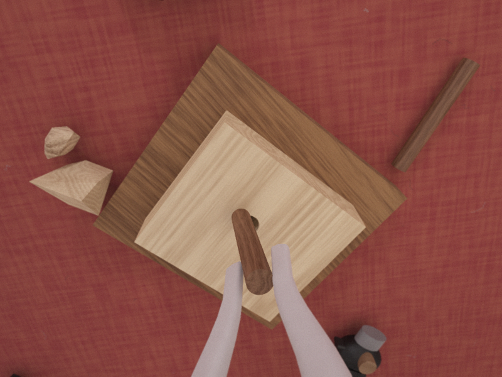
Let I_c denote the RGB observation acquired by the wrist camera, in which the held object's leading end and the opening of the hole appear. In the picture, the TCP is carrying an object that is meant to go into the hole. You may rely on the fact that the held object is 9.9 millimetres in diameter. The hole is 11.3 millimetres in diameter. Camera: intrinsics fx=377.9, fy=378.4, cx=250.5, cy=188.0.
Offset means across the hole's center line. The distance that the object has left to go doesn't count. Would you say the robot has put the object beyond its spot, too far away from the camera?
No

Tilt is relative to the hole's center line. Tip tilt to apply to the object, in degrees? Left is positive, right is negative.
-6°

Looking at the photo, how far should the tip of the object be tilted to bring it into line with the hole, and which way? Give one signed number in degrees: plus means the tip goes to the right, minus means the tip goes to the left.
6°

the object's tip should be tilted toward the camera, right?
yes

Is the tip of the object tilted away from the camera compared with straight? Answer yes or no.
yes

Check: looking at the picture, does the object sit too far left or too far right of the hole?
Too far left
